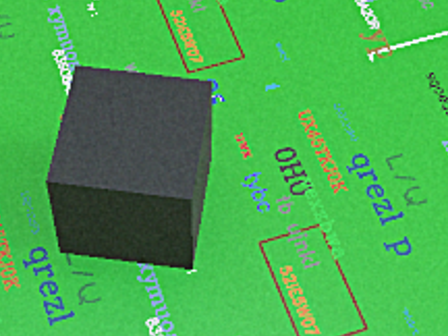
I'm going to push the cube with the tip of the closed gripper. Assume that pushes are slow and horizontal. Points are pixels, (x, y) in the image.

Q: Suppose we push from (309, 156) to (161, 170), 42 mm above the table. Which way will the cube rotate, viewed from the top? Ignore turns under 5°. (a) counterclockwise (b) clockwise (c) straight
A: b
